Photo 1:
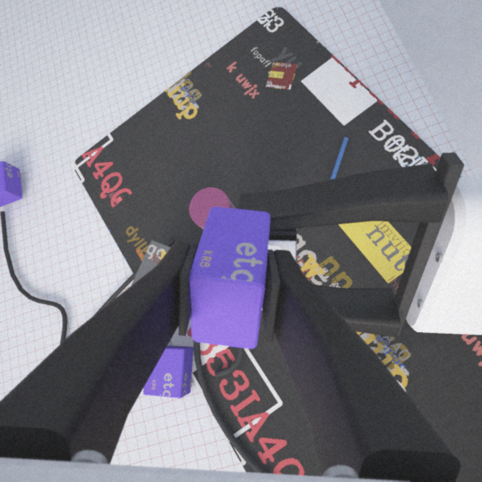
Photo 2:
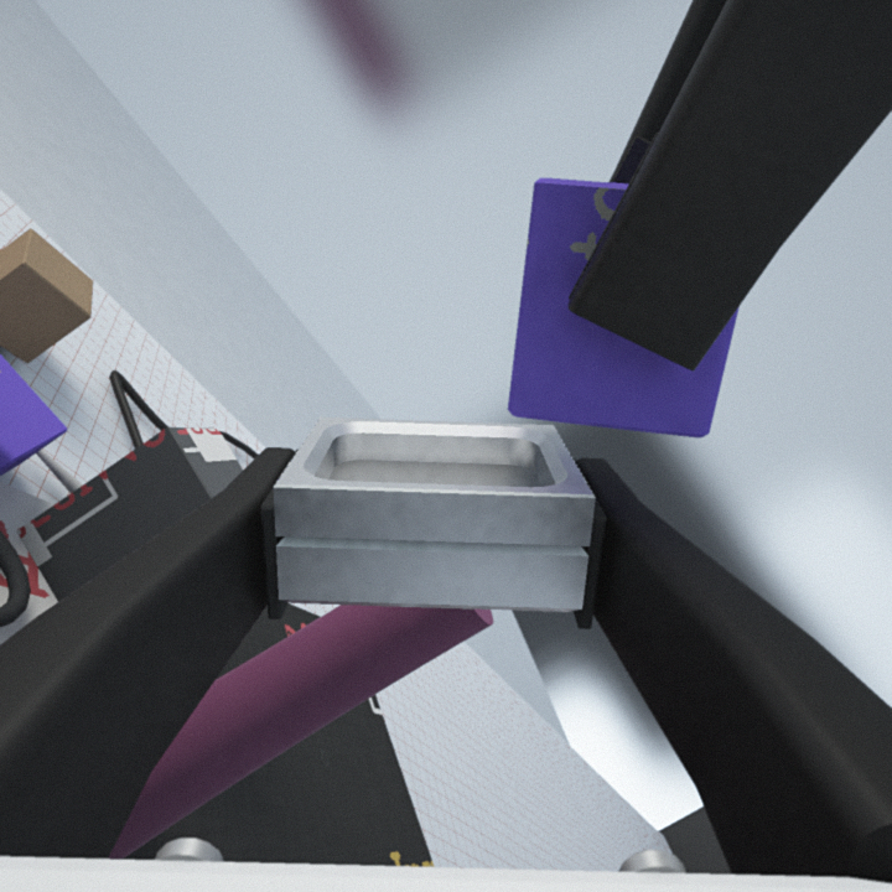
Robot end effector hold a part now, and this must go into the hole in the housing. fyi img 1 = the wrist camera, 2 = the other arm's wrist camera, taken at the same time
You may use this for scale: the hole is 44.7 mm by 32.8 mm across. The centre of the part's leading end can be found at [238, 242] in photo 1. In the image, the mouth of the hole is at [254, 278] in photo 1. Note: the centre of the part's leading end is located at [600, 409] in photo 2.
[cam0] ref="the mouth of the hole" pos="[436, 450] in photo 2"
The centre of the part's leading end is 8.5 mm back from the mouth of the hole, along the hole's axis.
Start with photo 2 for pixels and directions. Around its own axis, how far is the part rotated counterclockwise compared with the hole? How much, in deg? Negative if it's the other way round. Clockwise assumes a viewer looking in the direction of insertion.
-8
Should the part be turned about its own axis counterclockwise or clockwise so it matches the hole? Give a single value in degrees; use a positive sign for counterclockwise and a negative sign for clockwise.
8
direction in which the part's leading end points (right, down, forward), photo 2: [-0.08, 0.93, 0.35]
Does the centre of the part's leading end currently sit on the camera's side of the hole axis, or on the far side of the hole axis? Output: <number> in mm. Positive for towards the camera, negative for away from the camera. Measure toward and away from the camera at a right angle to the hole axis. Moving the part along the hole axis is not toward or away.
-8.7
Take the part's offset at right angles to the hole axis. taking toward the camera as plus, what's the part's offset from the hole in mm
-8.7 mm
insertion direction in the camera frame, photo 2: [-0.04, 0.95, 0.31]
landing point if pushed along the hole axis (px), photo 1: [241, 230]
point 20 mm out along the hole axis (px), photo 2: [439, 350]
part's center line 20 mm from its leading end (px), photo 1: [232, 273]
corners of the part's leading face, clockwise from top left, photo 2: [514, 385], [678, 403], [705, 438], [511, 416]
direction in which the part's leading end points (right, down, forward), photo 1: [0.11, -0.63, 0.77]
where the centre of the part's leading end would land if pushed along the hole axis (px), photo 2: [596, 448]
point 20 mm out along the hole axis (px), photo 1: [249, 309]
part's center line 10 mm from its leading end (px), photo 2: [609, 361]
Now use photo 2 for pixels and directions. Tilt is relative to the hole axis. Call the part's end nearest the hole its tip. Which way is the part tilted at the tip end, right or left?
Left
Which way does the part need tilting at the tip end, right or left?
Right
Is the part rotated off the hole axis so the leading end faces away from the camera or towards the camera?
away
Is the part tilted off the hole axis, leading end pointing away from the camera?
yes
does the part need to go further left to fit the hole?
yes
